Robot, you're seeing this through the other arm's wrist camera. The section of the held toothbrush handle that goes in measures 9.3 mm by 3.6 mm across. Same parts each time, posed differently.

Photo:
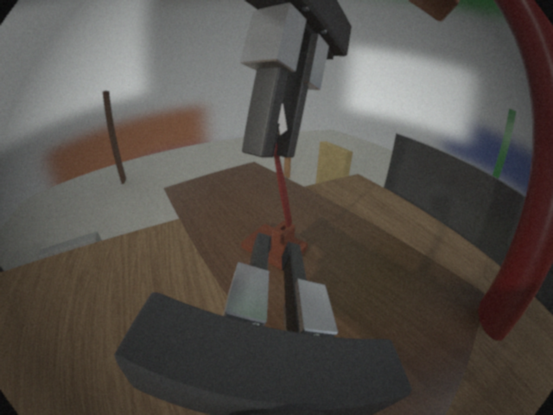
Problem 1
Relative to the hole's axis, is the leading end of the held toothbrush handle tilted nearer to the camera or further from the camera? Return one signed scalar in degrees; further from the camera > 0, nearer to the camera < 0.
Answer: 13
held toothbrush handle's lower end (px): (289, 225)
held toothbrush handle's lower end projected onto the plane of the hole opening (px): (289, 233)

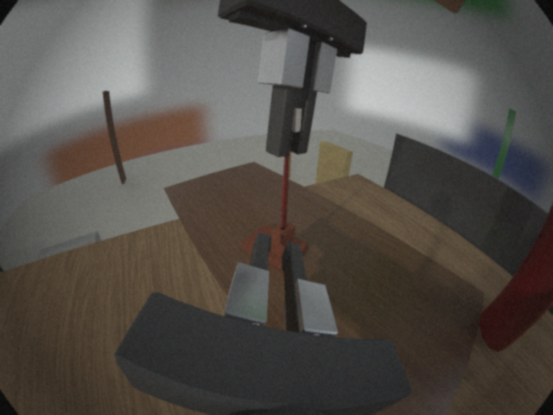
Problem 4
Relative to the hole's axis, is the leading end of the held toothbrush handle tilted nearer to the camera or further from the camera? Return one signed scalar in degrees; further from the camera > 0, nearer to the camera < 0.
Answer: 0
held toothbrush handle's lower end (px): (283, 226)
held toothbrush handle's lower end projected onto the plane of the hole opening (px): (283, 227)

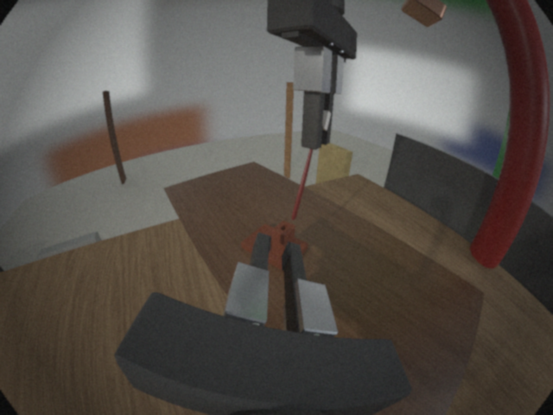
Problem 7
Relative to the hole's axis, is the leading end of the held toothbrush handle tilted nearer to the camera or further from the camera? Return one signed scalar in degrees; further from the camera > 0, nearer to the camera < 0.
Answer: -19
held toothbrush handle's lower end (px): (293, 219)
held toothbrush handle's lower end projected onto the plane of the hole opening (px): (292, 223)

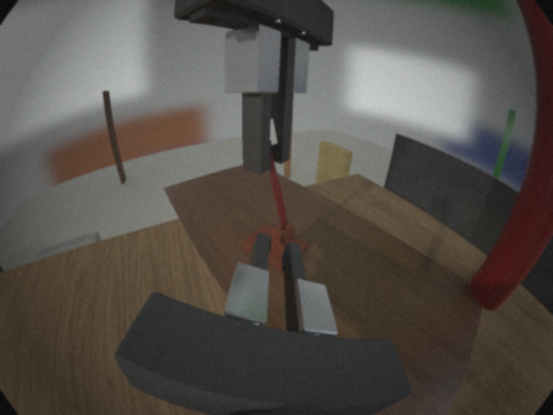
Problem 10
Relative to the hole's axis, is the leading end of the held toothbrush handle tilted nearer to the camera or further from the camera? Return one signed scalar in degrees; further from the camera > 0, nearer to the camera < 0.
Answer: 14
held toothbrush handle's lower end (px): (284, 224)
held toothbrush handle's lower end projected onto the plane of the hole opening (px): (284, 225)

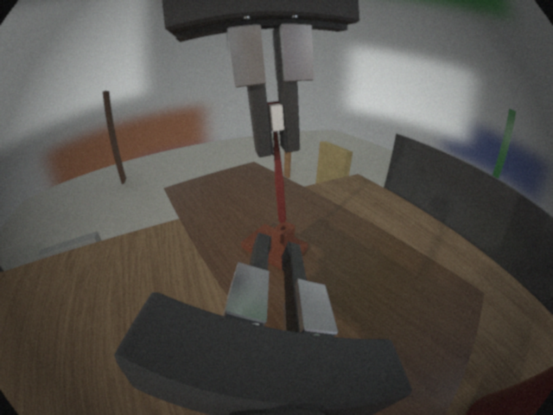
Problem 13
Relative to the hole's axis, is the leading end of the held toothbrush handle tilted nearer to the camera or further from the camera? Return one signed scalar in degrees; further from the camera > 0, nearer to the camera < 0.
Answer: 7
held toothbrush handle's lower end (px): (282, 222)
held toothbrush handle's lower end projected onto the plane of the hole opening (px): (282, 227)
